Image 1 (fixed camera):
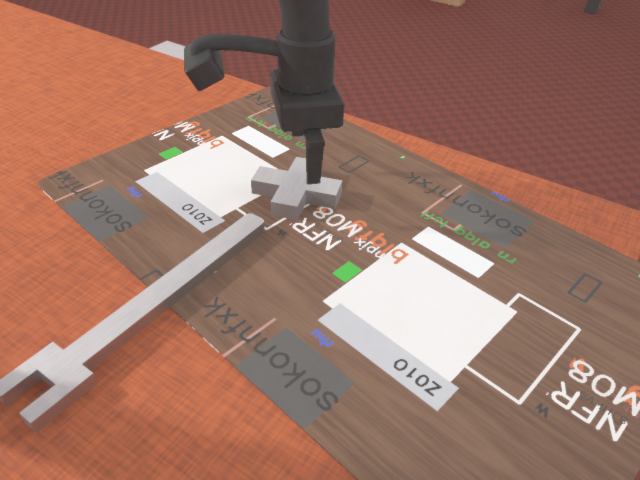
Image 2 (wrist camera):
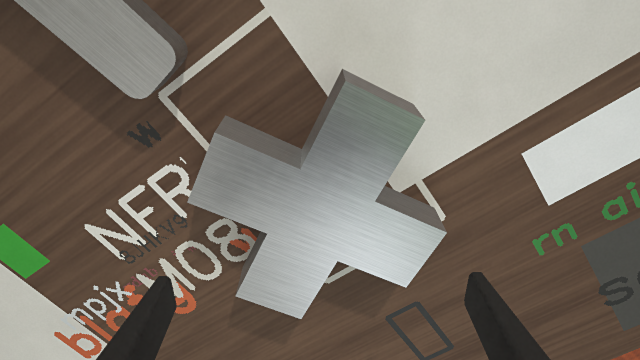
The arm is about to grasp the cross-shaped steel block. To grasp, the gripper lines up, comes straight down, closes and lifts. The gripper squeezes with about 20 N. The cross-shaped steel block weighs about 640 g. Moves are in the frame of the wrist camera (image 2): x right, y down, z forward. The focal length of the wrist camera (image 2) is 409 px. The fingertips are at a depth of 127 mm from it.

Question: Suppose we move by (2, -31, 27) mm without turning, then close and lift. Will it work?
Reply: No.

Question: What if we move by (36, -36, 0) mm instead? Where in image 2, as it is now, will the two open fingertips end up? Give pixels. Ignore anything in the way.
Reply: (289, 175) and (582, 172)
